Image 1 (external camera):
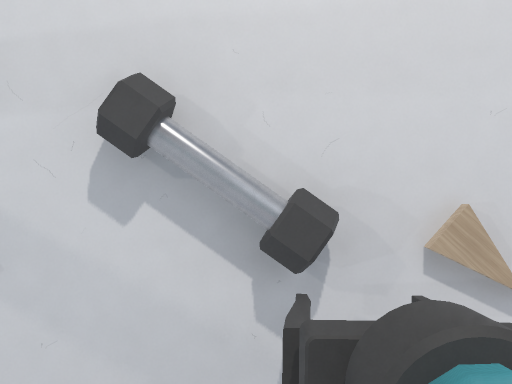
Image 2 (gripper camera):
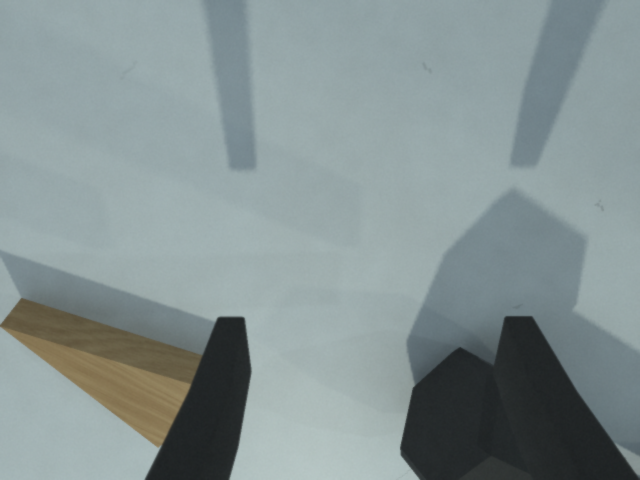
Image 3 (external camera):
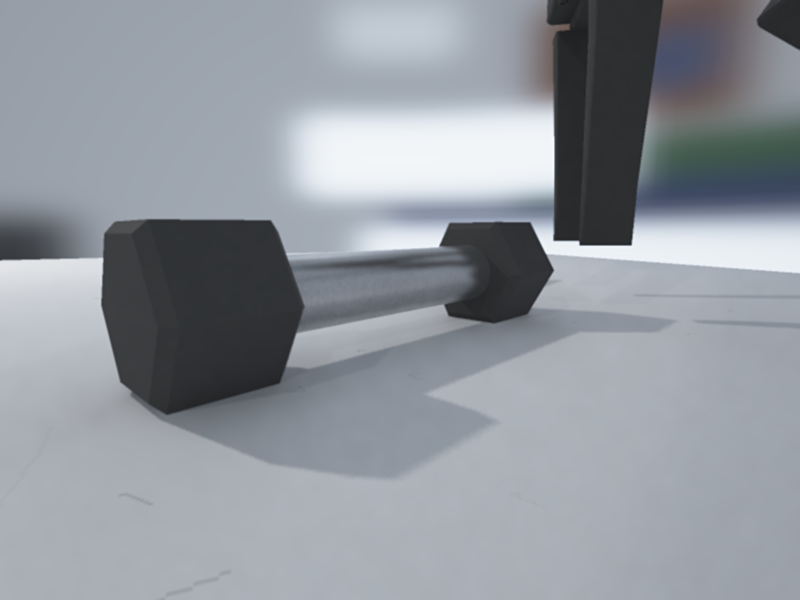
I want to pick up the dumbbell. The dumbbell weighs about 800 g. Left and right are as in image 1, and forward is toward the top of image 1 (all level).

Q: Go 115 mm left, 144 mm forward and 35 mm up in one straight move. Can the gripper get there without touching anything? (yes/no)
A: yes
